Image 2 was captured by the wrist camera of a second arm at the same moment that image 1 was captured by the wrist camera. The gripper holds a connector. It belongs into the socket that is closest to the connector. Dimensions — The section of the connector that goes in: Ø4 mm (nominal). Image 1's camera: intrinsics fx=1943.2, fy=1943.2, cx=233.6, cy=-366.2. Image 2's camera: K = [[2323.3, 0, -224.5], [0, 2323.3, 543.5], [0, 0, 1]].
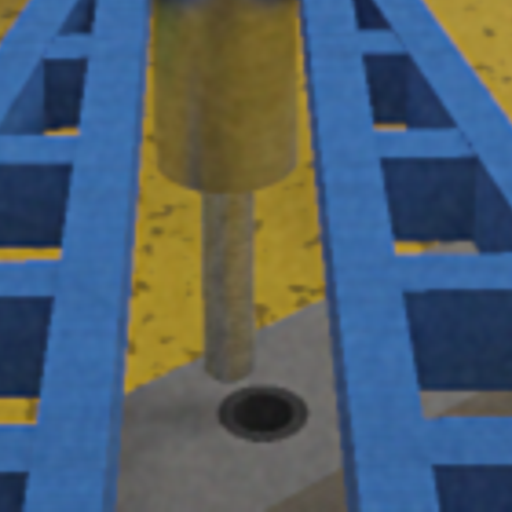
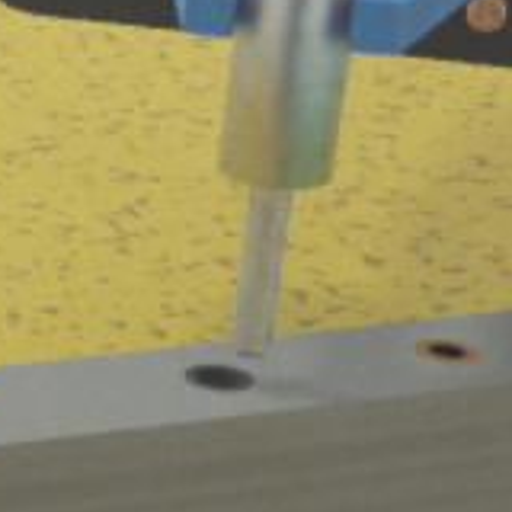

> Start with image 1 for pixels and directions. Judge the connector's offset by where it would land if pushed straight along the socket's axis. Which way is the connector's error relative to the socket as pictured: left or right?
Left
